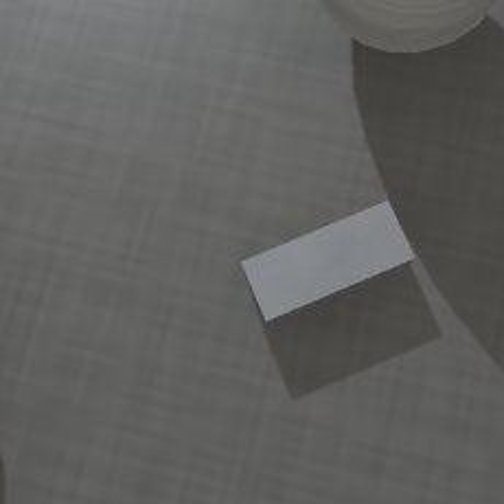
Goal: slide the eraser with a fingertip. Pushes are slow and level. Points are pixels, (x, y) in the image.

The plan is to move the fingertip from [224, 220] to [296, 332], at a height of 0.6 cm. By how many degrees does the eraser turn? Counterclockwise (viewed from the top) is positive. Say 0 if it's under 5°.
60

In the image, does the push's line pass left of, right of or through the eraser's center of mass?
Left of it

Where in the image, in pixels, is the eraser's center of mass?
[327, 263]
